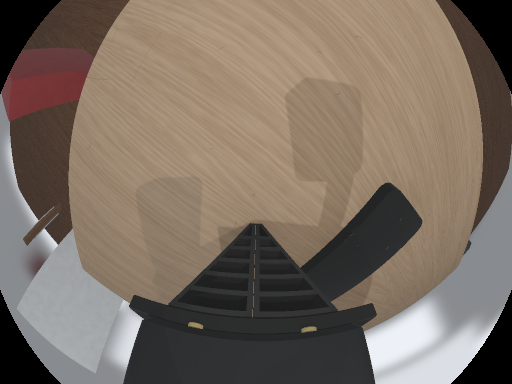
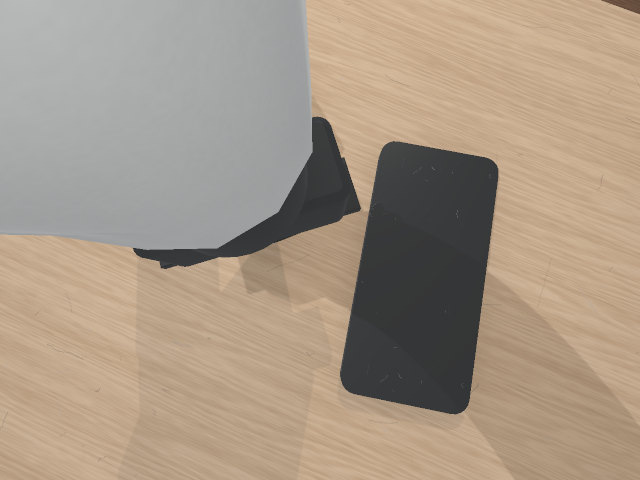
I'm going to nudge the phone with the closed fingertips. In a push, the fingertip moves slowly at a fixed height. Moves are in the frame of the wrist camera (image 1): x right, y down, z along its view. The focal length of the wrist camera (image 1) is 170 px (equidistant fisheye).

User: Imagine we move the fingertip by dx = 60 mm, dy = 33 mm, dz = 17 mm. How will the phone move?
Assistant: It slides along with almost no turn.

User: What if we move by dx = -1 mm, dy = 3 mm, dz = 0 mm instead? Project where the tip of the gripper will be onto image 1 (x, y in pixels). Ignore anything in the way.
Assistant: (253, 235)

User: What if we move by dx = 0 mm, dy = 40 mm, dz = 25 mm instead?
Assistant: (255, 272)
